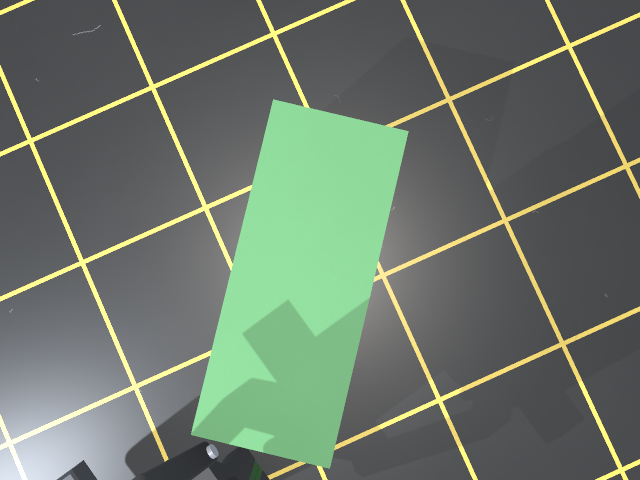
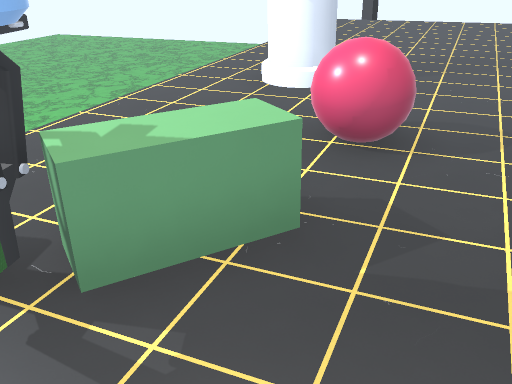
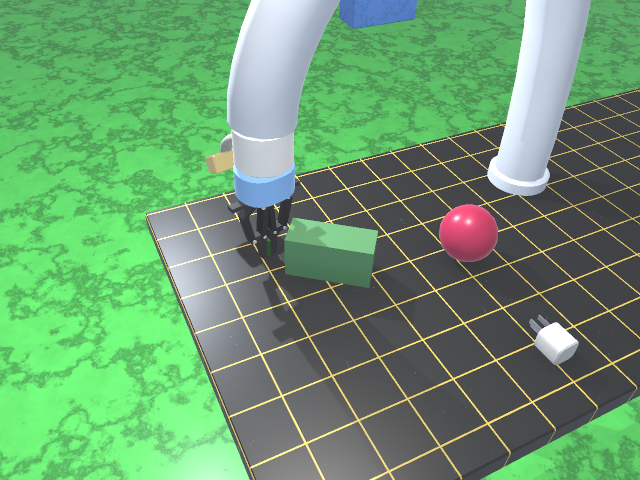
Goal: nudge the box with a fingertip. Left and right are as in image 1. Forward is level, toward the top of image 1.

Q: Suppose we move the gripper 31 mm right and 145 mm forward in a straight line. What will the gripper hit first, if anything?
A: The box
